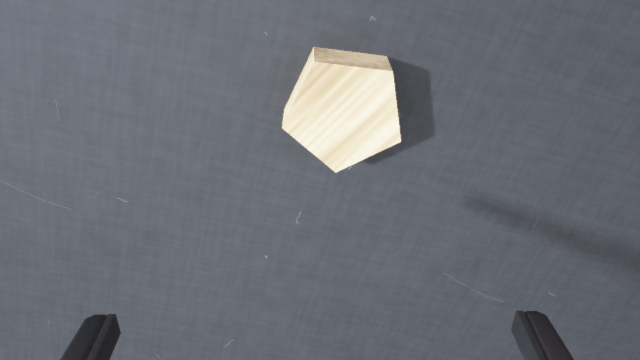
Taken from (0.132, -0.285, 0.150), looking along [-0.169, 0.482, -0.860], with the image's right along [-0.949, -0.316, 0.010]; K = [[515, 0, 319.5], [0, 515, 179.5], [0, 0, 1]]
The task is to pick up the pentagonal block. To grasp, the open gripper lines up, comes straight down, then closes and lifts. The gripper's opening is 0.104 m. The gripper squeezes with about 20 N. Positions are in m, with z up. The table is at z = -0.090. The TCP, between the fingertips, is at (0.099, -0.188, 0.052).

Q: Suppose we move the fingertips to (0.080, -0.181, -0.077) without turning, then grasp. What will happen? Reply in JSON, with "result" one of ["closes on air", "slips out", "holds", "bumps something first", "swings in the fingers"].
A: {"result": "slips out"}

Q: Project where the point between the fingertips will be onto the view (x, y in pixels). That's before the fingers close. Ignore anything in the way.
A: (347, 143)
